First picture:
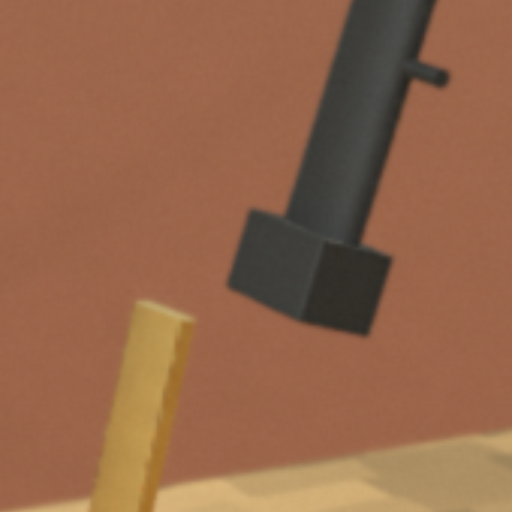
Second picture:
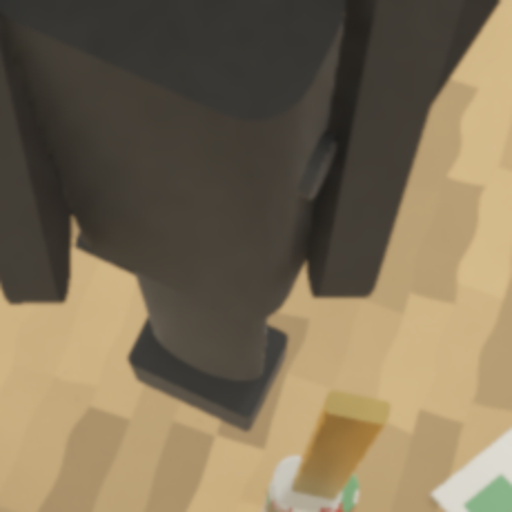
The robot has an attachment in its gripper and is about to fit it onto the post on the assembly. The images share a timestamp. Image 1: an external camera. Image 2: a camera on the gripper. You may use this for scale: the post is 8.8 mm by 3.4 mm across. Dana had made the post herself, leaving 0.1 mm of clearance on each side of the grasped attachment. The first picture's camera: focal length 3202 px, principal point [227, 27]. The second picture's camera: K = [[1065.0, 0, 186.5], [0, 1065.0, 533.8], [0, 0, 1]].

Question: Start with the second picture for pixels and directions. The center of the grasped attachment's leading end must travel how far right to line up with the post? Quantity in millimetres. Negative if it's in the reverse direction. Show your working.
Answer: Leading end at [210, 367], post at [357, 407]
Gap along the axis ≈ 5.8 mm
Pushed straight on, it lands at [209, 380]
Its miss has a component of 149.9 px left
Scale that way ≈ 7.24 px/mm
Offset = 149.9 / 7.24 = 20.7 mm
=> 20.7
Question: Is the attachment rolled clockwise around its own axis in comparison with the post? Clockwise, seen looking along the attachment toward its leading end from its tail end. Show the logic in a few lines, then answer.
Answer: Across its leading end, its midline runs from [152, 340] to [268, 394]
Matched to the post, that would run from [147, 354] to [273, 380]
So it's rolled about 14° clockwise
=> yes
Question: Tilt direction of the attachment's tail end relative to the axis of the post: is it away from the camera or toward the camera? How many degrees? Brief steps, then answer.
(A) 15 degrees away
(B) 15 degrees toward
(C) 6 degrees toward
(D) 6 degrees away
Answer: Leading end at [210, 367]
50 mm back along its center line: [192, 237]
If it were straight, that would be at [217, 184]
The difference has a component of 55.9 px toward the camera
At about 10.84 px/mm, that's 55.9 / 10.84 = 5.2 mm
Its tail end leans asin(5.2 / 50) = 6° that way, so its leading end points away from the camera
=> C
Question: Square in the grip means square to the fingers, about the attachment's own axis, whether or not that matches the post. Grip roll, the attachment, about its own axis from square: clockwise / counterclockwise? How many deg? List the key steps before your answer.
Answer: Across its leading end, its midline runs from [152, 340] to [268, 394]
Square in the fingers, that would run from [146, 369] to [274, 365]
So it's rolled about 27° clockwise
=> clockwise, 27 degrees
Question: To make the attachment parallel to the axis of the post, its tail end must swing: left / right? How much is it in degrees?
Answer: right, 1 degree
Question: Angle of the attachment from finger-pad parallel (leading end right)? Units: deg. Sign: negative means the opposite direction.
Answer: 3
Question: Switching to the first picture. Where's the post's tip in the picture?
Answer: [165, 310]
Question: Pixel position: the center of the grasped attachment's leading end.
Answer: [296, 312]
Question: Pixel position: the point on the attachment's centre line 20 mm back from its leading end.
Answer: [343, 160]
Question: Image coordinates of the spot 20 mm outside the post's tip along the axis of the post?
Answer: [197, 161]
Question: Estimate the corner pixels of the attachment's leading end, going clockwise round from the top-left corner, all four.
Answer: [222, 286], [293, 302], [371, 339], [299, 323]
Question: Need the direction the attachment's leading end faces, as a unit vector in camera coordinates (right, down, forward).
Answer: [-0.30, 0.95, 0.03]
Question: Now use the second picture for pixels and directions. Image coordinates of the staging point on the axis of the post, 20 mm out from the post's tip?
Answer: [383, 360]
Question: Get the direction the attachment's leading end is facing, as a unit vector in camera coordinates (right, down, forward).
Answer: [0.05, 0.07, 1.00]
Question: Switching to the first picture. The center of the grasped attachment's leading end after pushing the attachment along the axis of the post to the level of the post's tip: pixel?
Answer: [286, 357]
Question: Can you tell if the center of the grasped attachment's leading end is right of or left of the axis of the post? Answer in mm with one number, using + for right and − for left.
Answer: 16.4
